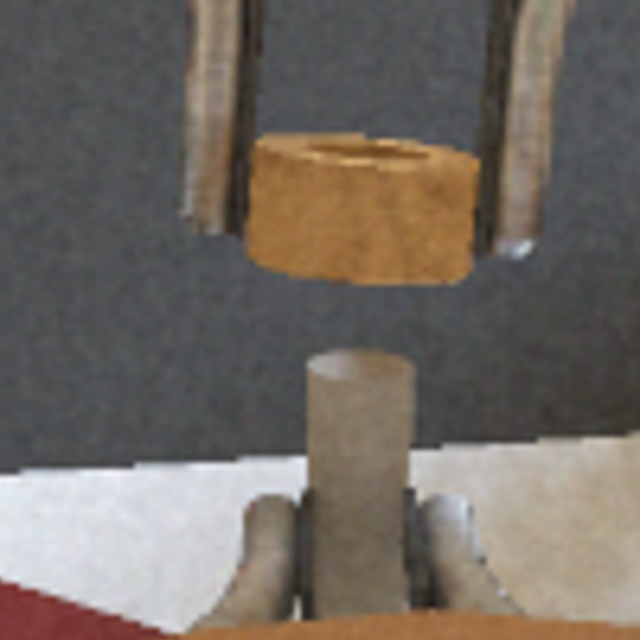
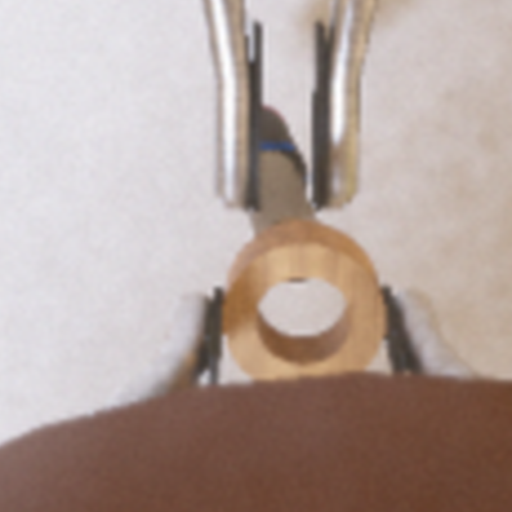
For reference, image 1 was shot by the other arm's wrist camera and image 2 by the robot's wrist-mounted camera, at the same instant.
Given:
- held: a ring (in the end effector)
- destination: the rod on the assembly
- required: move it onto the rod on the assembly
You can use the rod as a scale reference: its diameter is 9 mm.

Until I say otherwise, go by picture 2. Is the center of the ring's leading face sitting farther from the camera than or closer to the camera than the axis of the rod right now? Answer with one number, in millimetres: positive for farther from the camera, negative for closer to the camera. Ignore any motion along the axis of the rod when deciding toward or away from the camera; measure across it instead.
3
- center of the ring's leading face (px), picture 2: (302, 294)

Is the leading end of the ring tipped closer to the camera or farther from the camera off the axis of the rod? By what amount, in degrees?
1° closer
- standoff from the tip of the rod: 8 mm
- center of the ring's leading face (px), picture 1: (357, 263)
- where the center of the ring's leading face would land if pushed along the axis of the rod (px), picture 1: (356, 353)
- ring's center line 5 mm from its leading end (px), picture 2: (302, 307)
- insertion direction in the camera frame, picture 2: [-0.11, -0.19, 0.98]
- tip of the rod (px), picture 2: (294, 249)
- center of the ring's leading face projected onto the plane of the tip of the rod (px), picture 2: (295, 276)
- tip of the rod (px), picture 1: (359, 364)
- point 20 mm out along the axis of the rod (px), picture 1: (360, 135)
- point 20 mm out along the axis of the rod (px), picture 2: (311, 293)
